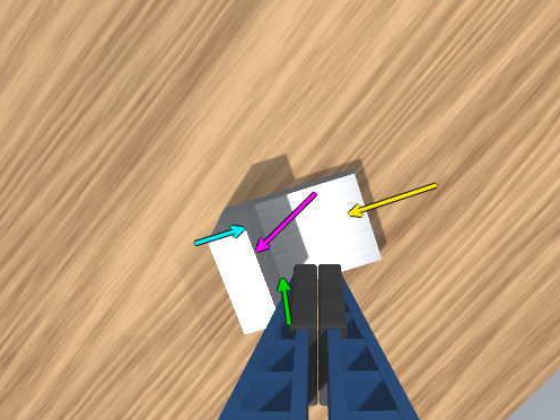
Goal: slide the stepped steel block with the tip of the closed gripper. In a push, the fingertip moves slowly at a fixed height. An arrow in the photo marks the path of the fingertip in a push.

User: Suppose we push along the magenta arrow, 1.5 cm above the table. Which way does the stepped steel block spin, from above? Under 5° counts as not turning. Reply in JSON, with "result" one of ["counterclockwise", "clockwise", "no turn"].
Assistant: {"result": "counterclockwise"}
